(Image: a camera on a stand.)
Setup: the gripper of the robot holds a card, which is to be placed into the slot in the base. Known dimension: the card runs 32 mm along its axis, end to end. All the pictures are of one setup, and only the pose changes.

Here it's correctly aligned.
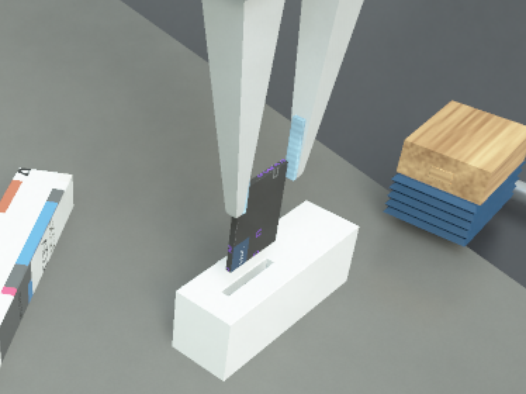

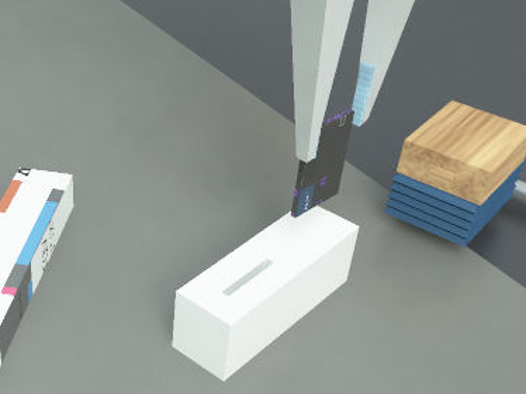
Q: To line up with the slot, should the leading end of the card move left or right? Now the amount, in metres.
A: 0.0181 m left
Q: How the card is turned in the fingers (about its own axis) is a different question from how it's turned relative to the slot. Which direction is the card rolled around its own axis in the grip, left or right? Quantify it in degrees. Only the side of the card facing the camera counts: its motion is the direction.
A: 2° left
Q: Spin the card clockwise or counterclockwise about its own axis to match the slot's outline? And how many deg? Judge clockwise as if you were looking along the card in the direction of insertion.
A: 2° counterclockwise
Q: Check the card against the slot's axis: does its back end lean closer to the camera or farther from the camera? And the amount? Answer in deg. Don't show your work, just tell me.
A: 4° farther
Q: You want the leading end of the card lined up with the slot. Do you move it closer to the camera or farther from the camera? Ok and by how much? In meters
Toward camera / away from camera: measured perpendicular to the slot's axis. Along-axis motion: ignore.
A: 0.0253 m closer
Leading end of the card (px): x=314, y=204
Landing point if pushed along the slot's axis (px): x=308, y=239

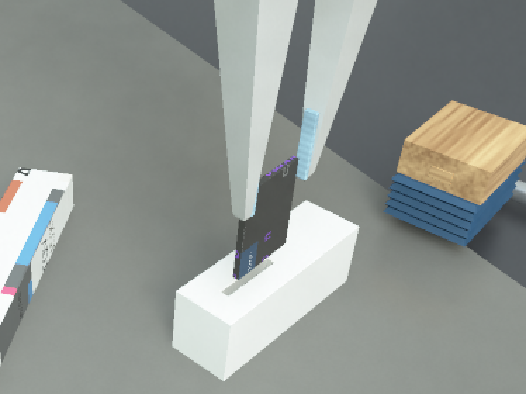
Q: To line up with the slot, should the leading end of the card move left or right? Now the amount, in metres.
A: 0.0029 m left
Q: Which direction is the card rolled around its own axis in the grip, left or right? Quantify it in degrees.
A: 0°
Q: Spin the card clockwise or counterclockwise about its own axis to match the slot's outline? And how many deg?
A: 1° clockwise
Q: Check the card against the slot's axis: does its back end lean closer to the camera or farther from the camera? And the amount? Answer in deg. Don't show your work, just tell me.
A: 1° closer
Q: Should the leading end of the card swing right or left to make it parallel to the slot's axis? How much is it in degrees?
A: 1° left
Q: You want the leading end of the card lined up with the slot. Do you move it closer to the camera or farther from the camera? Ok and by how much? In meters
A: 0.0174 m farther
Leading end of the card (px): x=259, y=260
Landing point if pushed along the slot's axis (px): x=252, y=311

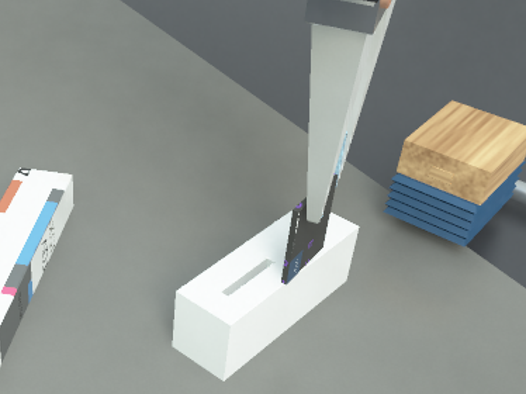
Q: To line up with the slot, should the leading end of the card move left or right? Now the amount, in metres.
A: 0.0172 m left
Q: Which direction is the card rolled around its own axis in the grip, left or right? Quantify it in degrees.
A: 15° left
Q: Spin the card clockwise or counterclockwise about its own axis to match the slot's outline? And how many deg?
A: 5° clockwise
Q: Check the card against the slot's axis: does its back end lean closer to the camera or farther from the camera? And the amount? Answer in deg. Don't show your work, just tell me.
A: 4° closer
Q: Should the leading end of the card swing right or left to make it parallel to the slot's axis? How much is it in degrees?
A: 0°
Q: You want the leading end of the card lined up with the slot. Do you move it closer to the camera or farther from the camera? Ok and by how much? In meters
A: 0.0094 m closer
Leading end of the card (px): x=302, y=264
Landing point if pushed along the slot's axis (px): x=302, y=266

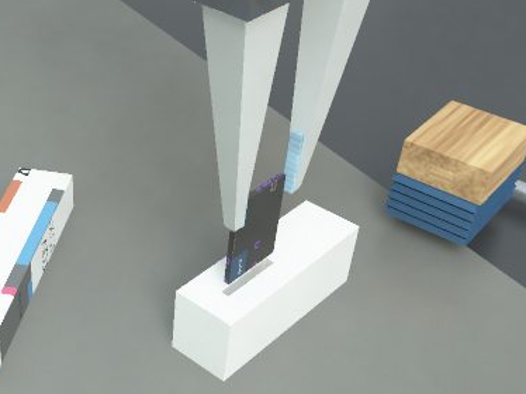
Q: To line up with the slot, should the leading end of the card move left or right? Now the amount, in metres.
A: 0.0001 m right
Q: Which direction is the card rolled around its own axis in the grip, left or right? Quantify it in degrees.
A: 0°
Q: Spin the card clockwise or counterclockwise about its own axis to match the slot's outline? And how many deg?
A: 0°
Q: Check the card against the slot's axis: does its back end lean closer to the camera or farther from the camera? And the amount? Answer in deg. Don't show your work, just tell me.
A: 0°
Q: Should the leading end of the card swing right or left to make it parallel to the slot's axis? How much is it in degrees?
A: 0°
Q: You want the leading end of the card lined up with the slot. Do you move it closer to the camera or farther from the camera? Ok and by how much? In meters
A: 0.0004 m farther
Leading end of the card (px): x=249, y=267
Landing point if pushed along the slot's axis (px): x=247, y=276

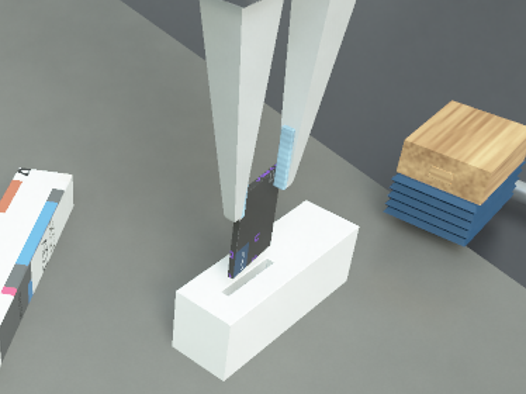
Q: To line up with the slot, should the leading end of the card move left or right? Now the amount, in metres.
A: 0.0003 m right
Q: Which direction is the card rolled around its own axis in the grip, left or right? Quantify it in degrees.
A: 7° right
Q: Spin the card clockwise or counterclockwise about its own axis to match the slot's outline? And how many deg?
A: 7° clockwise
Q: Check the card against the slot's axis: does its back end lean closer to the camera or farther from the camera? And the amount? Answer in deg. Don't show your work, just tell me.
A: 2° farther
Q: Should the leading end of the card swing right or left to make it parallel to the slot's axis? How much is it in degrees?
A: 0°
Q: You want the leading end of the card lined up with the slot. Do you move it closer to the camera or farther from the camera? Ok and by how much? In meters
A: 0.0002 m closer
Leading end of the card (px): x=249, y=260
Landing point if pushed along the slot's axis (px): x=247, y=275

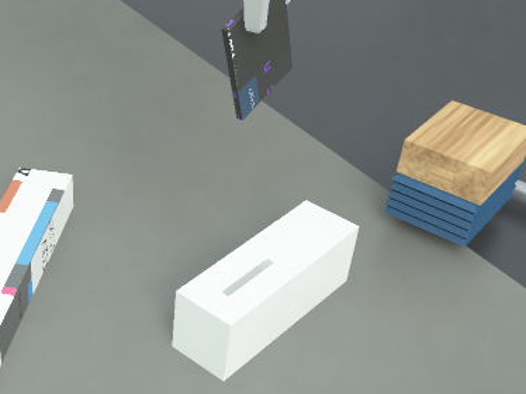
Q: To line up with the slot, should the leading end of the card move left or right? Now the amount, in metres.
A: 0.0024 m right
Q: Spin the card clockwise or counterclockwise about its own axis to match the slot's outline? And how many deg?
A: 2° clockwise
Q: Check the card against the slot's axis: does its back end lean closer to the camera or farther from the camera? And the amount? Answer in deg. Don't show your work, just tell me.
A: 16° closer
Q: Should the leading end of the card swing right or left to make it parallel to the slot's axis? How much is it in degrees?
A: 11° left
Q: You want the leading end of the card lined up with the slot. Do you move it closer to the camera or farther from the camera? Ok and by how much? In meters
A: 0.0014 m farther
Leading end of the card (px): x=265, y=93
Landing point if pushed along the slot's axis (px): x=240, y=277
